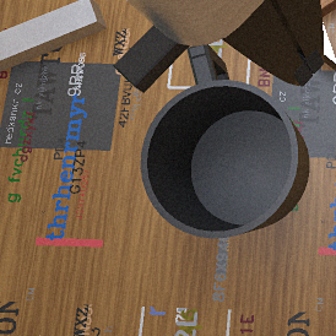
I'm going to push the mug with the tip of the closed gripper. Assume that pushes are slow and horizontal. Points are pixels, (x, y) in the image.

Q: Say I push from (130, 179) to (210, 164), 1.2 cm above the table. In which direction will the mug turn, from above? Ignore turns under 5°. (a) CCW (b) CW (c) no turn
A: c
